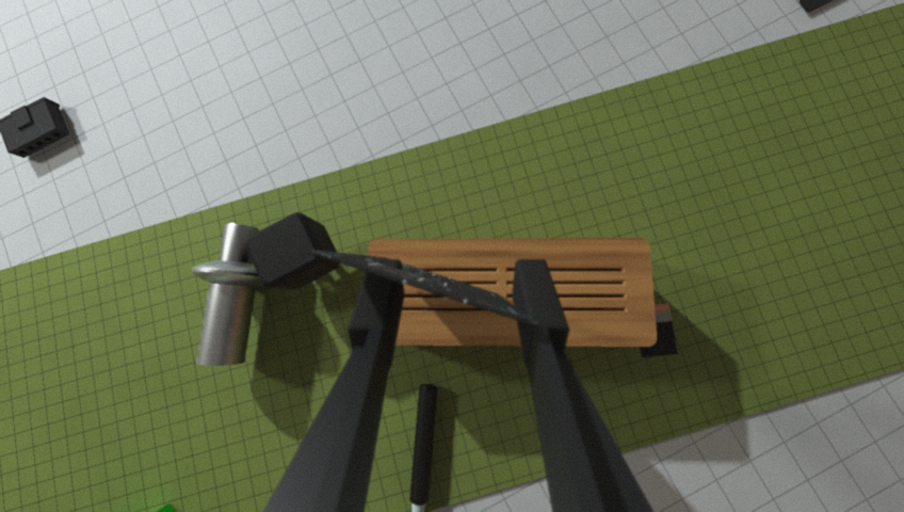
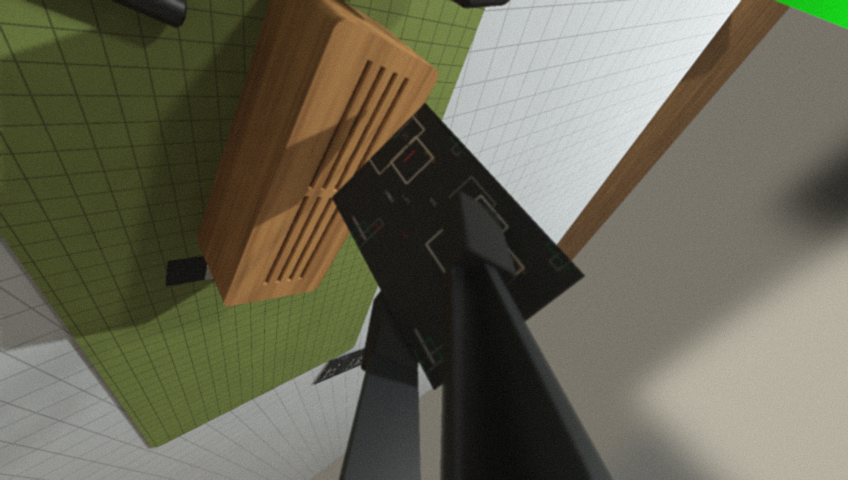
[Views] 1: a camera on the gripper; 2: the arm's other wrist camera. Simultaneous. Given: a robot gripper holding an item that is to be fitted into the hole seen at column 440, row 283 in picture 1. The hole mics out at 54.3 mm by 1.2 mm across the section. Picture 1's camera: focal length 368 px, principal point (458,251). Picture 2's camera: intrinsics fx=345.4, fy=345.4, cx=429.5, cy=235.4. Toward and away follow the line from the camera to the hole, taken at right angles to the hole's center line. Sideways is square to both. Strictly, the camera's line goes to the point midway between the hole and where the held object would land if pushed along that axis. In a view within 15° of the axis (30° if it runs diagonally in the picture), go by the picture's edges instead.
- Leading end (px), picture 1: (440,276)
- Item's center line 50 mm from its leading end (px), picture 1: (433,281)
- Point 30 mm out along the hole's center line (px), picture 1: (433,278)
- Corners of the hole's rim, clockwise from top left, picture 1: (386,281), (494,281), (494,284), (386,284)
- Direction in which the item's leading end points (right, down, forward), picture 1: [0.00, 0.04, 1.00]
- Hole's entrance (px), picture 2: (362,137)
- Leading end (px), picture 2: (376,152)
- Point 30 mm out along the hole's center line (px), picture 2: (403,183)
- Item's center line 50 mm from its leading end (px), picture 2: (439,242)
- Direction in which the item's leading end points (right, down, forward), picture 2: [-0.49, -0.72, 0.49]
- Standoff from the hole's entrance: 8.1 mm
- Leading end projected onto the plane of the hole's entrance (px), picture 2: (366,140)
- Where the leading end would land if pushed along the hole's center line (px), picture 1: (442,277)

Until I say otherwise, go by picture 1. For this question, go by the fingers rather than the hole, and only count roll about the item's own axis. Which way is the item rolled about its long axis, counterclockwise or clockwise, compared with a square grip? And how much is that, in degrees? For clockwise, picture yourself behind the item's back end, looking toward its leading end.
Clockwise, 18 deg

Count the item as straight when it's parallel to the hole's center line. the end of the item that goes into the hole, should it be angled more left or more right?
right

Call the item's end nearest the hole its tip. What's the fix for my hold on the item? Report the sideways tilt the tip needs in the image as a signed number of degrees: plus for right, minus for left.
2°

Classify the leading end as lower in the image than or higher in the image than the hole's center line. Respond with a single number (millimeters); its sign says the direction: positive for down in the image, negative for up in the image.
-2.6

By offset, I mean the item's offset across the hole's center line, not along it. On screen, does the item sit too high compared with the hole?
Yes

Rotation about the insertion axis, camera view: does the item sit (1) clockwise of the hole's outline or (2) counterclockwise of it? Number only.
1

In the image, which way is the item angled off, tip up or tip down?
Tip up

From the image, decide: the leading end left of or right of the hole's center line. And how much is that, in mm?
Right, 1.1 mm
